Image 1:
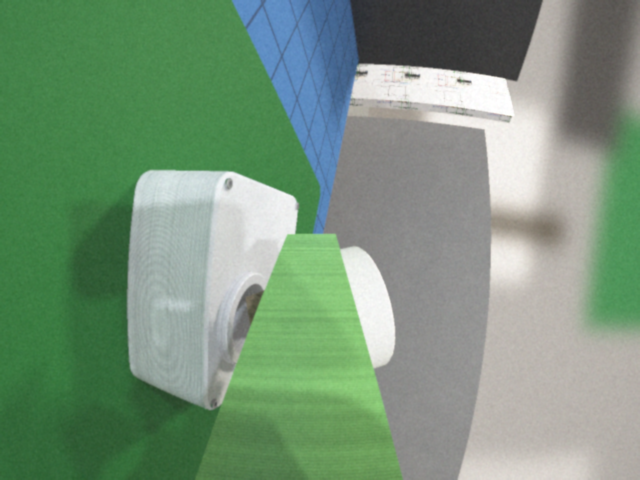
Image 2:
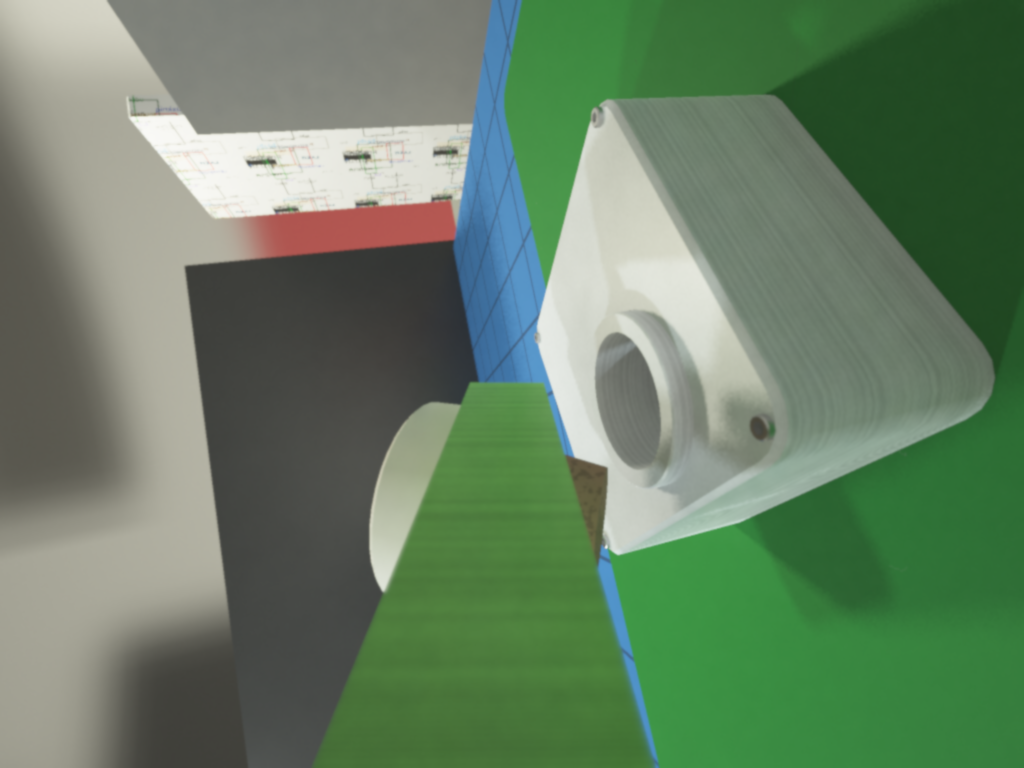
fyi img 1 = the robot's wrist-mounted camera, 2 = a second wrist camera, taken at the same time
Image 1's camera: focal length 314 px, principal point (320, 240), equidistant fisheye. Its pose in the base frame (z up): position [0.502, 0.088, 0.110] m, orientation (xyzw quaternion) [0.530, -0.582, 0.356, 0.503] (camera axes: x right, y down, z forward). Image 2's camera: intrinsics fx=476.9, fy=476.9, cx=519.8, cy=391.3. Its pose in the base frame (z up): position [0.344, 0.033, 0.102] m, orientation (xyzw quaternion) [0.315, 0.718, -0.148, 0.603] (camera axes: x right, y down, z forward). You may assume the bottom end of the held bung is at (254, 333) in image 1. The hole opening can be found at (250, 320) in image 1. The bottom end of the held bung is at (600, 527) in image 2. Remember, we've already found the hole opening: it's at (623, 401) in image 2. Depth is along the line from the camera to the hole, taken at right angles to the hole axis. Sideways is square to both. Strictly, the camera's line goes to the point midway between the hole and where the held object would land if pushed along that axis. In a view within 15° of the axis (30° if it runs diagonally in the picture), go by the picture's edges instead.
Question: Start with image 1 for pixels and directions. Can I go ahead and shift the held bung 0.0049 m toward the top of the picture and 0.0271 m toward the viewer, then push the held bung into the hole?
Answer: Not yet. That move goes the wrong way. Swing the held bung's tail end 25 deg toward the bottom of the picture and 20 deg toward the viewer, pivoting on its leading end. Move the held bung 0.0049 m toward the top of the picture and 0.0271 m away from the viewer. Then guide it straight in.
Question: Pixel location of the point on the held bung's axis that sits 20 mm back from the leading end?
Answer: (307, 321)
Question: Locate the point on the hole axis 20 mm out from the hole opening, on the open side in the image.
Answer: (291, 329)
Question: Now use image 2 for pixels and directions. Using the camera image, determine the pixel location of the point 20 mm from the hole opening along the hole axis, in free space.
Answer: (547, 415)
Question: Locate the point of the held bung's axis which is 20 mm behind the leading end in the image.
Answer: (515, 512)
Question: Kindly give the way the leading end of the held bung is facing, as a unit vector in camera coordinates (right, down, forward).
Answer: [0.96, 0.10, -0.25]
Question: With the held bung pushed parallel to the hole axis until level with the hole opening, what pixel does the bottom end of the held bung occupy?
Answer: (657, 512)
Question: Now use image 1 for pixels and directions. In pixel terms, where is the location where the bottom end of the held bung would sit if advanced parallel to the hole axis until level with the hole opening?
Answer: (220, 324)
